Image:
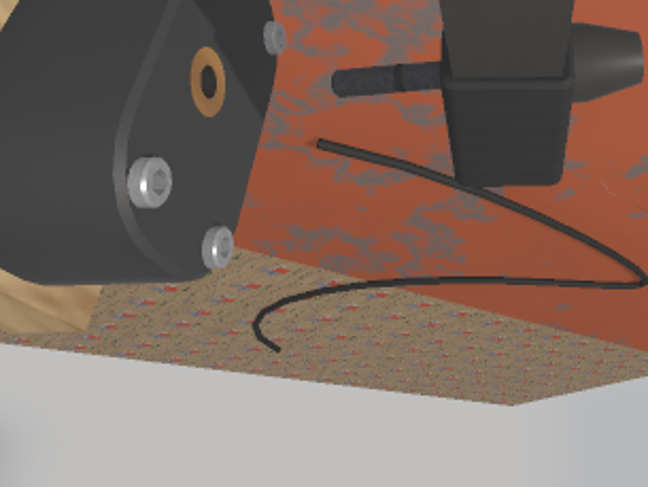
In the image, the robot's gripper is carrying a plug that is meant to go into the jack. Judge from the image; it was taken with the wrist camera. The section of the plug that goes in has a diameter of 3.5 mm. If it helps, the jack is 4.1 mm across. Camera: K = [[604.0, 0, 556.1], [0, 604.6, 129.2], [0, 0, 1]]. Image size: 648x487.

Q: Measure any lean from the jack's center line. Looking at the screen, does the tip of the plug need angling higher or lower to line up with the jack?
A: Higher
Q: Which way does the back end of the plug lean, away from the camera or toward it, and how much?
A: Toward the camera, 1.9 degrees.
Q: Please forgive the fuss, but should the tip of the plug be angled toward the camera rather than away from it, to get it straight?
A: Yes
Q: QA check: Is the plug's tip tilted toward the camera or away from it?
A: The tip is tilted 1.9° away from the camera.
